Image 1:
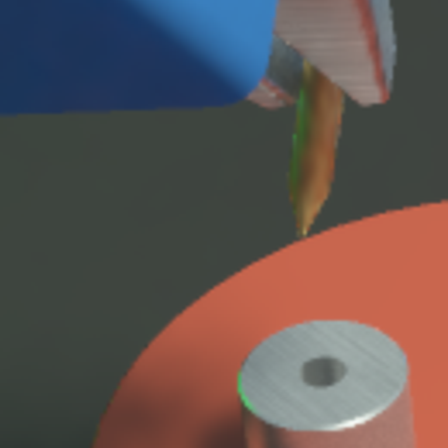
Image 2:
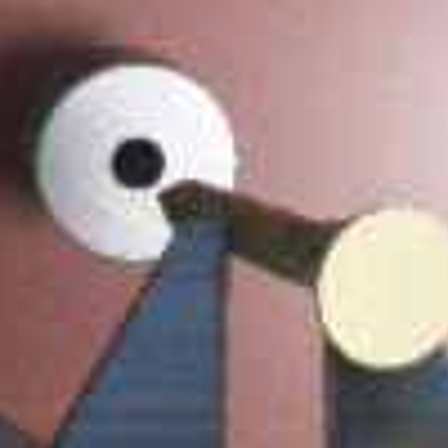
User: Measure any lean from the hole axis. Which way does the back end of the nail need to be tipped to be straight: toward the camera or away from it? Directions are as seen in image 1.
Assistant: The back end needs to be tipped away from the camera.
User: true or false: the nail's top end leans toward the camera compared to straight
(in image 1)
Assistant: true
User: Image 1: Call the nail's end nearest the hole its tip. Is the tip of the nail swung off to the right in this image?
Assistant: No.
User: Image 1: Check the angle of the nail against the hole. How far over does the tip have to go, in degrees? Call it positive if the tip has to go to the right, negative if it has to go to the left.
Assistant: +12°
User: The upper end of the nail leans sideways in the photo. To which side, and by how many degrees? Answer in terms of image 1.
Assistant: Right, 12°
